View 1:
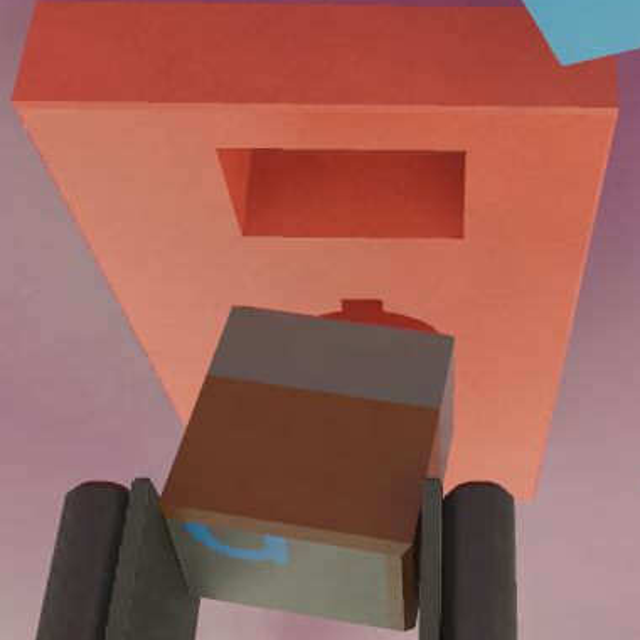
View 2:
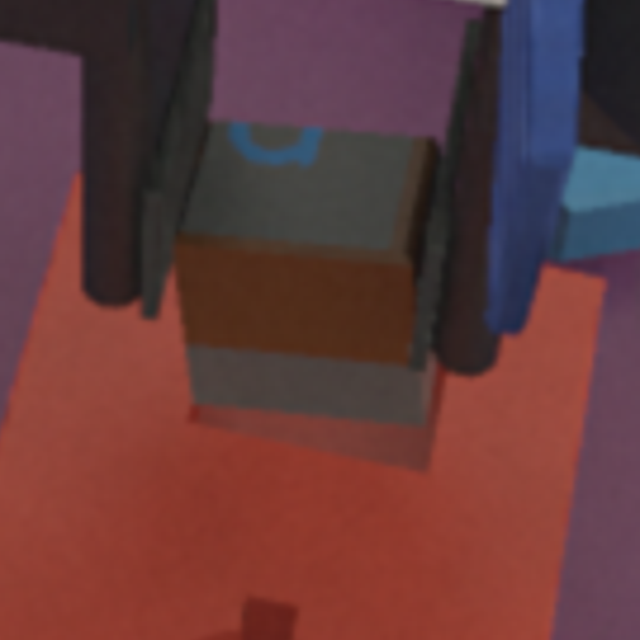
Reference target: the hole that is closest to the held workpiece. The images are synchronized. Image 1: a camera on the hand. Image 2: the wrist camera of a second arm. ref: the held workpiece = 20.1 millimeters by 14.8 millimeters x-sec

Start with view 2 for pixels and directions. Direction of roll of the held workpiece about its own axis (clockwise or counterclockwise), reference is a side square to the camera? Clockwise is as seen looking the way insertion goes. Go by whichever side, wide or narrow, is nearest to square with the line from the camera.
Clockwise
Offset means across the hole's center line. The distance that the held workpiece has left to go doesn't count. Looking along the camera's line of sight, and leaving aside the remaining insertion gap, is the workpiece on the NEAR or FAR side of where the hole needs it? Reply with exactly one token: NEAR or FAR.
NEAR
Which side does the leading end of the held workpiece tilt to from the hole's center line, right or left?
Right
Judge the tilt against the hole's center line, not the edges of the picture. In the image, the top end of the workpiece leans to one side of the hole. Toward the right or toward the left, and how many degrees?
Toward the left, 8°
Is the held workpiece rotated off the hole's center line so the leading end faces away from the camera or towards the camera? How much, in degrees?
Towards, 14°
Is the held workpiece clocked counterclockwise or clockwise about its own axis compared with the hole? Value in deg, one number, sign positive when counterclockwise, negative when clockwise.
1
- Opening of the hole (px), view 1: (347, 196)
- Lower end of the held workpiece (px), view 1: (348, 363)
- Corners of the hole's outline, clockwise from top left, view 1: (215, 147), (466, 150), (463, 238), (241, 236)
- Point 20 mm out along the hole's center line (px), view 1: (333, 400)
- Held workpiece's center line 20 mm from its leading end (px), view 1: (292, 567)
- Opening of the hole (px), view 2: (324, 364)
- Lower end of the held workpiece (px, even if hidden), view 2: (323, 355)
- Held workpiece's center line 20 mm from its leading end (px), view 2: (306, 190)
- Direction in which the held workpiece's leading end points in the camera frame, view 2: [0.09, 0.84, 0.54]
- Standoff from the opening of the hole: 14.1 mm
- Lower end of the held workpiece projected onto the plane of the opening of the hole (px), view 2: (316, 429)
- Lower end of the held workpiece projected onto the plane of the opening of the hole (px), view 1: (356, 228)
